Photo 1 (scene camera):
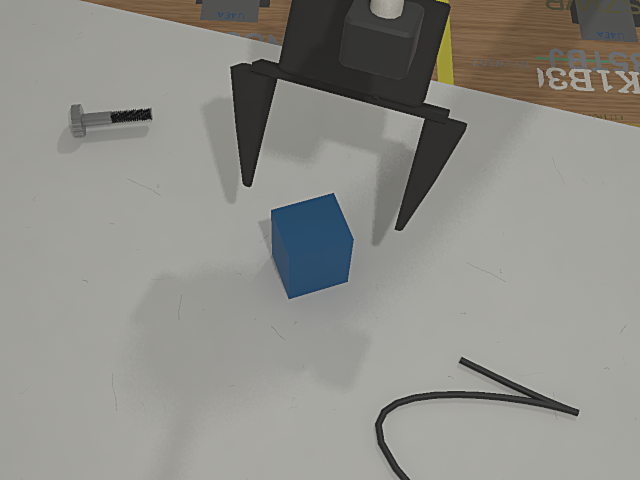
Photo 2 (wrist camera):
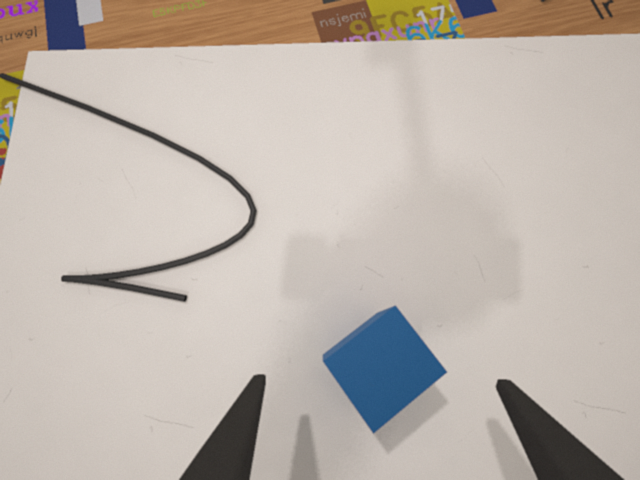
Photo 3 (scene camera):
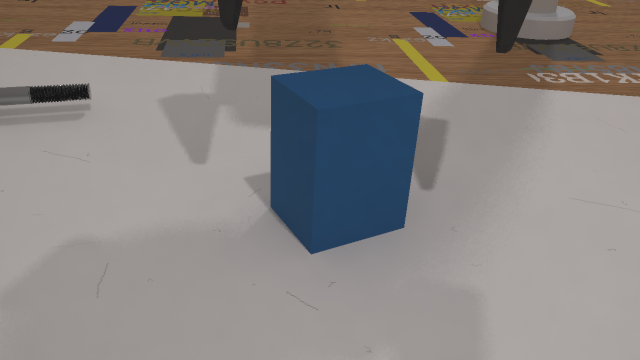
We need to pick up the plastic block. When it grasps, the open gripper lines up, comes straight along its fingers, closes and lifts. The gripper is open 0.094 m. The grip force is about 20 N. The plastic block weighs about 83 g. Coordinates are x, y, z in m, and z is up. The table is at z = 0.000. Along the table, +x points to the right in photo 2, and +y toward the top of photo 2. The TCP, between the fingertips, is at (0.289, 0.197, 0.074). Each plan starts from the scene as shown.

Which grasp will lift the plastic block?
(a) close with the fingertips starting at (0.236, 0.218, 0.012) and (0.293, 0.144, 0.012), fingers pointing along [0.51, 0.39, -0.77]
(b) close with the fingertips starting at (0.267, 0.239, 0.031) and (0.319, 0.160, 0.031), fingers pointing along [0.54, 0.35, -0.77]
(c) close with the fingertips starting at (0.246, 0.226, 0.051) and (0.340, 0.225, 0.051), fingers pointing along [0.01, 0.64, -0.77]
(b)
